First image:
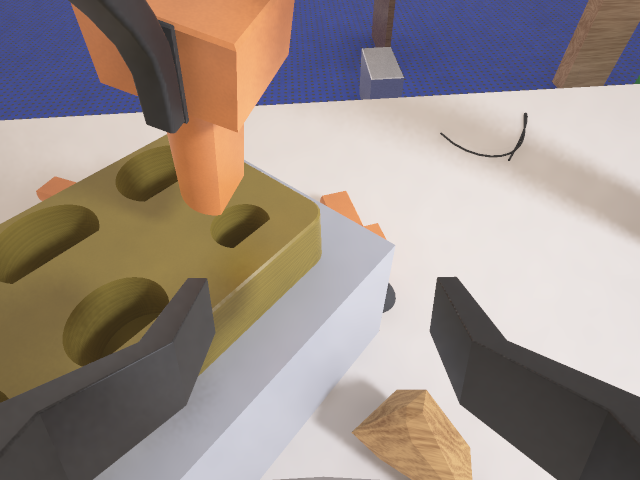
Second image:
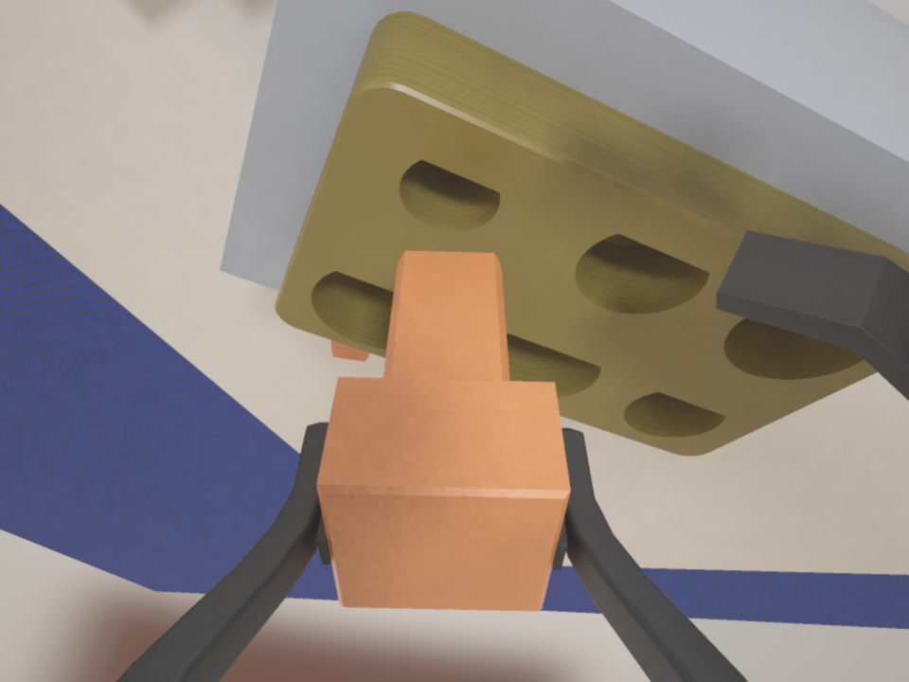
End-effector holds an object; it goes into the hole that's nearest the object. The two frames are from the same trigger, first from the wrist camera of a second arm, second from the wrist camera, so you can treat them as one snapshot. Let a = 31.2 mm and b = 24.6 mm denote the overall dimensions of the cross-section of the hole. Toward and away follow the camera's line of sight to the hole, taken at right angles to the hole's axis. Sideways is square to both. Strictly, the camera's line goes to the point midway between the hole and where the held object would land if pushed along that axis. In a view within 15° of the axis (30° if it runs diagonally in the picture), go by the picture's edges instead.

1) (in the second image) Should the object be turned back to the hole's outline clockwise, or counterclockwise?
clockwise
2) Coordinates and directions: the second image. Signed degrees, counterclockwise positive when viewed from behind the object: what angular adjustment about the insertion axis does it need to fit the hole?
-23
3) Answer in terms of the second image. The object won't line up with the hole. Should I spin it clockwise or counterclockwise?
Spin it 23° clockwise.
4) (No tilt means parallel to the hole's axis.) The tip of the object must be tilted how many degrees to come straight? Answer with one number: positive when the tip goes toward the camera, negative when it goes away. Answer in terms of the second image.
+15°
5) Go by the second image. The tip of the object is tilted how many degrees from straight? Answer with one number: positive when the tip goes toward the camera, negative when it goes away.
-15°
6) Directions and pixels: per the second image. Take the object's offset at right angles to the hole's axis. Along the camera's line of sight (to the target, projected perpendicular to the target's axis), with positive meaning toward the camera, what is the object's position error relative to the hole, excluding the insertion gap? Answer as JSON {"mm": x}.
{"mm": -5}
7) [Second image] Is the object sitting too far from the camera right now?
Yes
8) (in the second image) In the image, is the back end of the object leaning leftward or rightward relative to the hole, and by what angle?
Rightward, 5°
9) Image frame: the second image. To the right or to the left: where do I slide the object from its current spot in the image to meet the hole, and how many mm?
To the left, 4 mm
